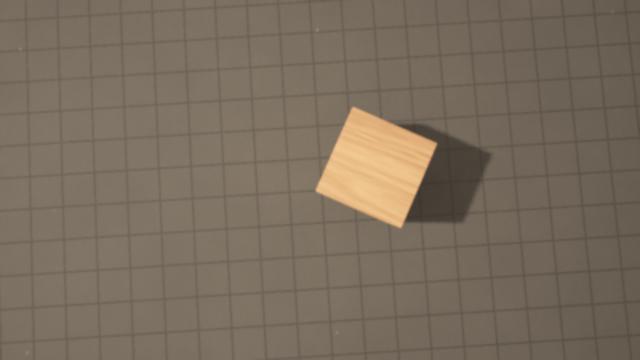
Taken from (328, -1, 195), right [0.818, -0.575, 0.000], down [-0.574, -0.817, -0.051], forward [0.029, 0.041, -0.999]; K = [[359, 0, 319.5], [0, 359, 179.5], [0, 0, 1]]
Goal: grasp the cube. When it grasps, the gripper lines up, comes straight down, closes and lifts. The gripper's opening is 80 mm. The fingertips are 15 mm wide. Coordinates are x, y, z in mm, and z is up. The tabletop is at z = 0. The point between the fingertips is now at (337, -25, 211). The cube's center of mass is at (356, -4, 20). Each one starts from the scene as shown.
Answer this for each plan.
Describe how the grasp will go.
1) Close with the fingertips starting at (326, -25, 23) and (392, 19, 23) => It's held firmly, and lifts cleanly.
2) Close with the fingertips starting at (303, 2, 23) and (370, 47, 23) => The fingers miss it, and close on air.
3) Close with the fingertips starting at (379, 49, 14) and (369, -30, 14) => It slips out as the fingers close.
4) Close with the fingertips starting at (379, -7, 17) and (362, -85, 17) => A finger hits the cube on the way in.
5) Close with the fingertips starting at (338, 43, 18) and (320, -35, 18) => It slips out as the fingers close.
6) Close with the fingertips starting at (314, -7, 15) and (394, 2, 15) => It's held firmly, and lifts cleanly.
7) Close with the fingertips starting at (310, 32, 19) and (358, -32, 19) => It's held firmly, and lifts cleanly.
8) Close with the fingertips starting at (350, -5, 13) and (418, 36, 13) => A finger hits the cube on the way in.
